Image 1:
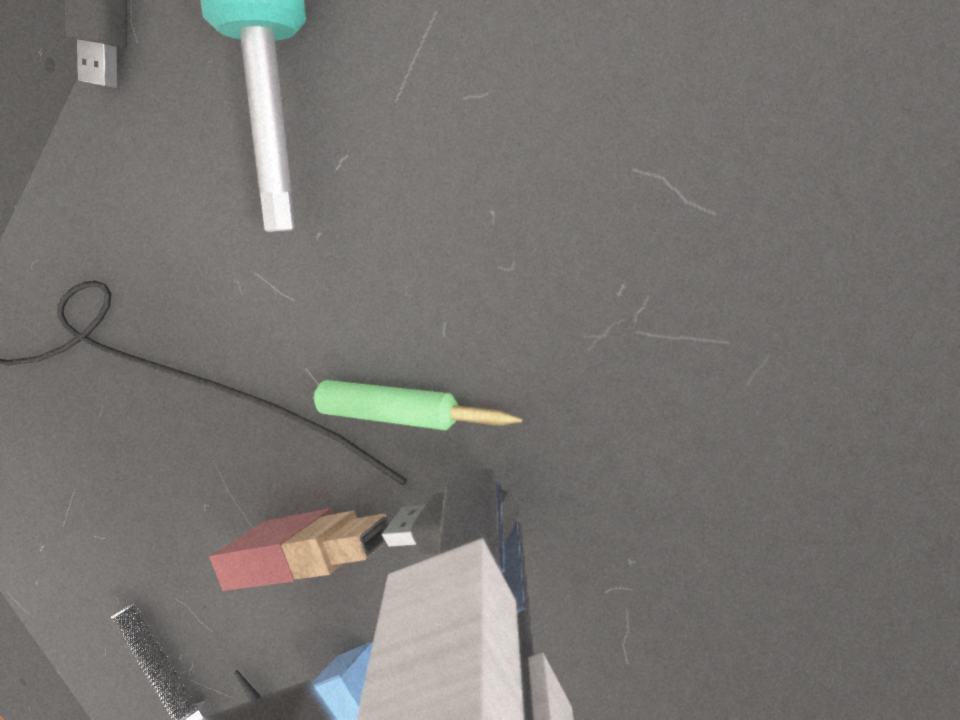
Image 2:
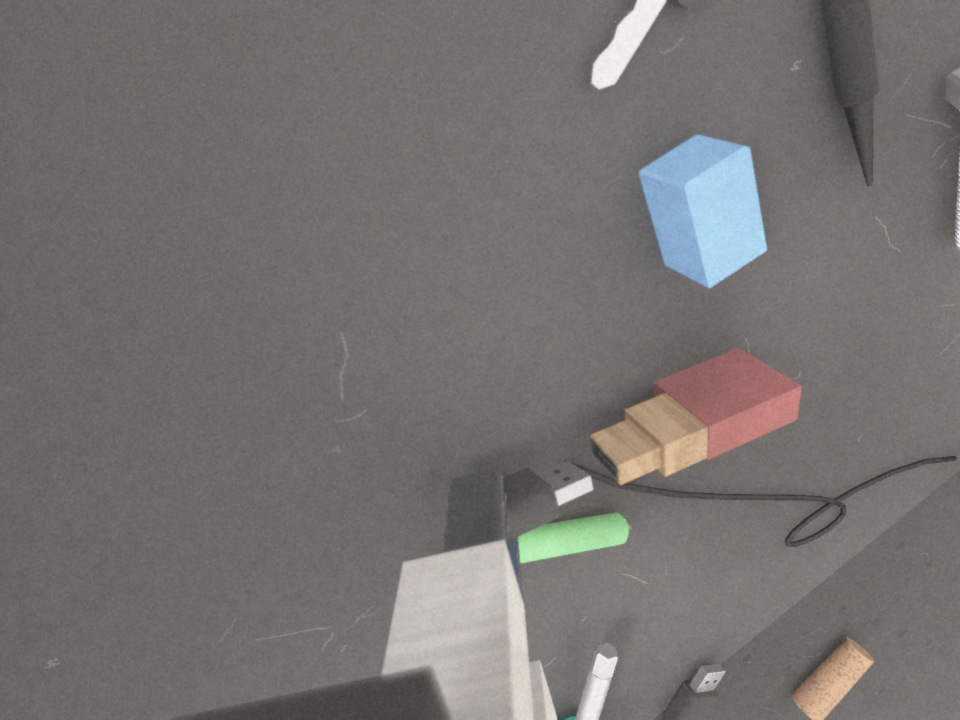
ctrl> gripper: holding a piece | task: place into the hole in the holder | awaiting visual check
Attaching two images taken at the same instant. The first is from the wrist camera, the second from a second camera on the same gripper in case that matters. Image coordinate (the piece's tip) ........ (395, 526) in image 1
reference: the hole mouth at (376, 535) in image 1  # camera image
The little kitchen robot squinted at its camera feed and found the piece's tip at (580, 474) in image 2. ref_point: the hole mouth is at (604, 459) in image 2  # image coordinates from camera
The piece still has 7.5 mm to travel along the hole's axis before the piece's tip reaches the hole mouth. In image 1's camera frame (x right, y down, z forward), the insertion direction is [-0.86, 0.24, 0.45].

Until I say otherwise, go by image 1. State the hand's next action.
Swing the piece's back end 4° up in the image and 2° away from the camera, pivoting on its tip. Twist it 14° clockwise, as seen from its back end. Move the piece 0.2 cm down in the image. Then push it straight in.

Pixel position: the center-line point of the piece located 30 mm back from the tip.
(484, 518)

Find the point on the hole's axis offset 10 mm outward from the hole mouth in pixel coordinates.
(404, 531)

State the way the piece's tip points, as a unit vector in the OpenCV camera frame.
[-0.85, 0.19, 0.50]

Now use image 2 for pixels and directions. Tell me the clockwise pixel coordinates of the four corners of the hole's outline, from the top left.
(592, 440), (616, 466), (617, 479), (593, 453)

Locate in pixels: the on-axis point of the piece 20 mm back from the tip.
(517, 503)

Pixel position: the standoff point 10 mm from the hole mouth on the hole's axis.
(572, 473)

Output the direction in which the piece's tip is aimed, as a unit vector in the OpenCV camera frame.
[0.89, -0.33, 0.30]

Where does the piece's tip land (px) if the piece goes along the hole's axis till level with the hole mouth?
(604, 464)

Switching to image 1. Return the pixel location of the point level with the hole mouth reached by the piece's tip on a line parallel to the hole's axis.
(374, 529)
